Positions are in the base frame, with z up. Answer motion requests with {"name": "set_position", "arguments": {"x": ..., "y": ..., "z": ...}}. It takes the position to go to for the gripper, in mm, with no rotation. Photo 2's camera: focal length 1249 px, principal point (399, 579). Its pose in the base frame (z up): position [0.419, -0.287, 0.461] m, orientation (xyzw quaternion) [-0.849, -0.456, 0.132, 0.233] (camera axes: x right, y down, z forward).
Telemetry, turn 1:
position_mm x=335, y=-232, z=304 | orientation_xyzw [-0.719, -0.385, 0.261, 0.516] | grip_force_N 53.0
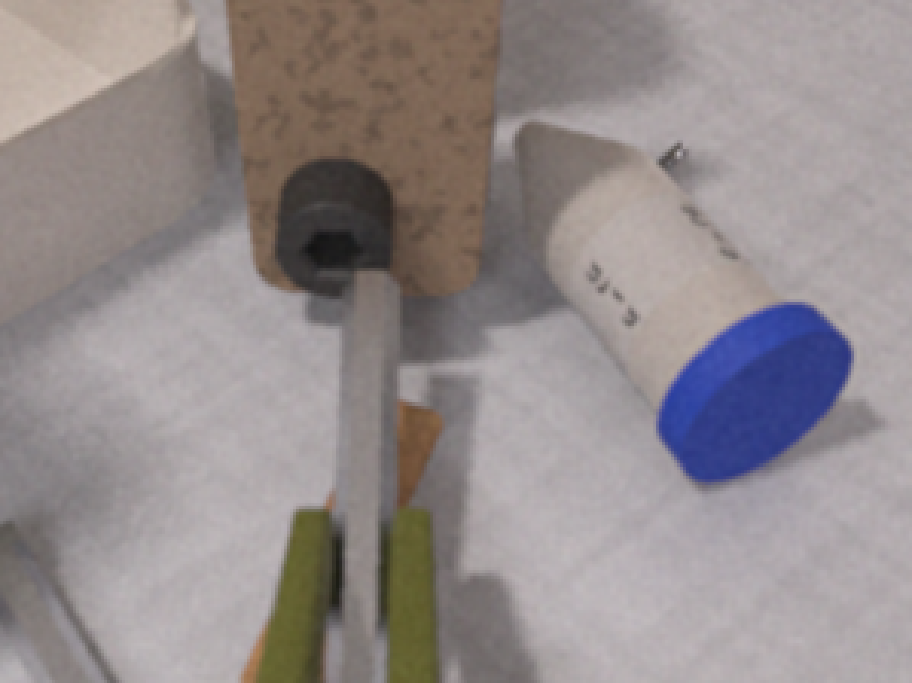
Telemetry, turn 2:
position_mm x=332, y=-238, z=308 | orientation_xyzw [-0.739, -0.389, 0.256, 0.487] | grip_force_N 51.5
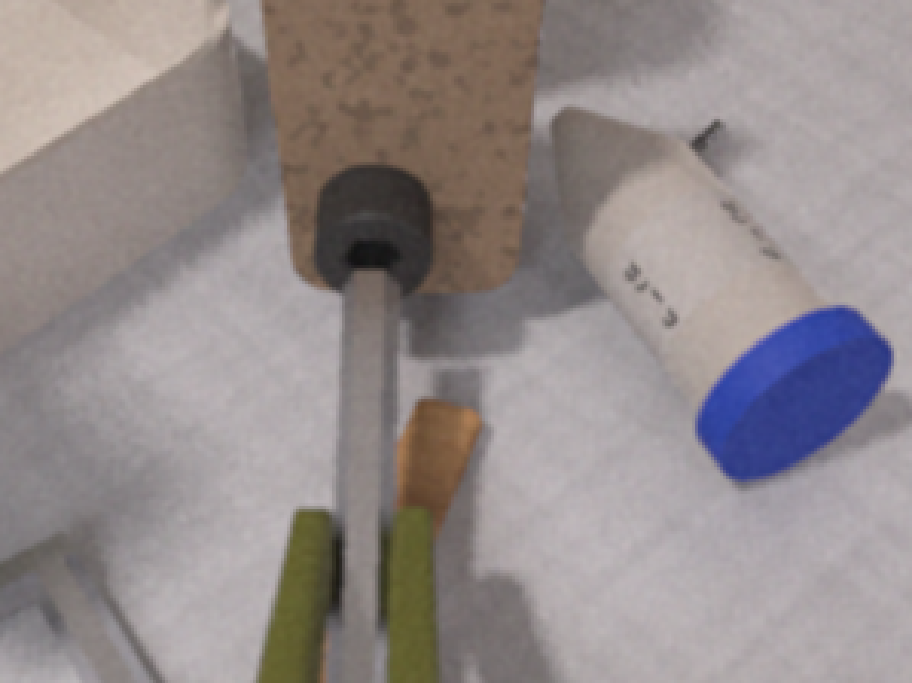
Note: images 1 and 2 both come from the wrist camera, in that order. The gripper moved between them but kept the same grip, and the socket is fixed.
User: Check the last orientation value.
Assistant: [-0.739, -0.389, 0.256, 0.487]

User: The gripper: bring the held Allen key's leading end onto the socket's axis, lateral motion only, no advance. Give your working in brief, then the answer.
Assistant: Now at x=332, y=-238, z=308
Move by x=0, y=0, z=1
x: 332 + 0 = 332
y: -238 + 0 = -238
z: 308 + 1 = 309
Answer: {"name": "set_position", "arguments": {"x": 332, "y": -238, "z": 309}}
